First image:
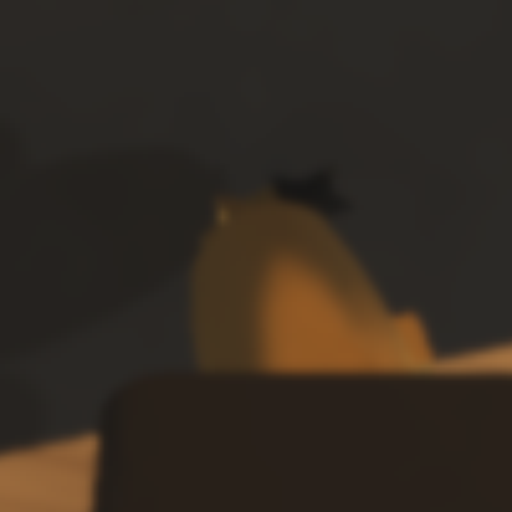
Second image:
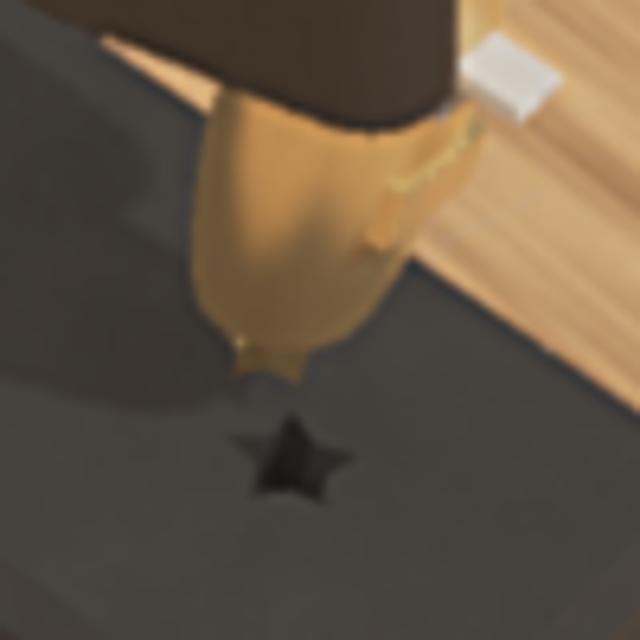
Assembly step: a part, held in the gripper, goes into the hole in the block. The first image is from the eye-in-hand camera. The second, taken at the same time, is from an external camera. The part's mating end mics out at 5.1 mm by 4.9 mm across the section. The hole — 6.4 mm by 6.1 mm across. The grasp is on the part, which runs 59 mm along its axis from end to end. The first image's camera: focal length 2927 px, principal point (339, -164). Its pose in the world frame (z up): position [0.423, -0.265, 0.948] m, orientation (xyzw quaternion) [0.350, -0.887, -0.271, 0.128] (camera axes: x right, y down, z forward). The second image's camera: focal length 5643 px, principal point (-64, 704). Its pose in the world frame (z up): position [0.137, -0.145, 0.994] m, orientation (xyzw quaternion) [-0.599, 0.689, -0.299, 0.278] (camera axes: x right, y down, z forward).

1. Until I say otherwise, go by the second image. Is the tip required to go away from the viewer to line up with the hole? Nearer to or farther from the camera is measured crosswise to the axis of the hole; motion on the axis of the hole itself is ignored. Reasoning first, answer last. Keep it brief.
The second image: tip at (266, 347), hole at (291, 461)
The first image: tip at (244, 218), hole at (303, 204)
Let g be the gap along the axis, d the offset away from the second image's camera, and s the offset to the right in the second image
s ≈ -2.8 mm
In the second image it looks 4.8 mm out along the axis: 0.69 g + 0.72 d + 0.01 s = 4.8
In the first image it looks -0.5 mm out along the axis: 0.7 g - 0.71 d - 0.1 s = -0.5
Solving: g = 2.9 mm, d = 3.9 mm
So: No
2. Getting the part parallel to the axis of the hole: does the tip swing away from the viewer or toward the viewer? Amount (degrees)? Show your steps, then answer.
Tip at (266, 347)
10 mm back along its center line: (311, 200)
If it were straight, that would be at (311, 203)
The difference has a component of 2.2 px away from the viewer
At about 14.91 px/mm, that's 2.2 / 14.91 = 0.1 mm
Its tail end leans asin(0.1 / 10) = 1° that way, so its tip points toward the viewer
So: Away, 1°
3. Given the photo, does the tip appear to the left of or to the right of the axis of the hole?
Left
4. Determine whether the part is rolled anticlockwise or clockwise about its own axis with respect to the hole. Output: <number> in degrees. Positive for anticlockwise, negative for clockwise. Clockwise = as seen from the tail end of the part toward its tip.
0
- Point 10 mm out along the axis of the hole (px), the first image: (351, 322)
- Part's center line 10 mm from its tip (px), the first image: (290, 339)
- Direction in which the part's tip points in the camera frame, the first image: [-0.27, -0.54, 0.80]
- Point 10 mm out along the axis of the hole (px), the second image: (337, 320)
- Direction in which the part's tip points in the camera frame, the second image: [-0.17, 0.64, 0.75]
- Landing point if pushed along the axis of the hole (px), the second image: (253, 387)
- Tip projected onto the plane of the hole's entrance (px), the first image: (231, 185)
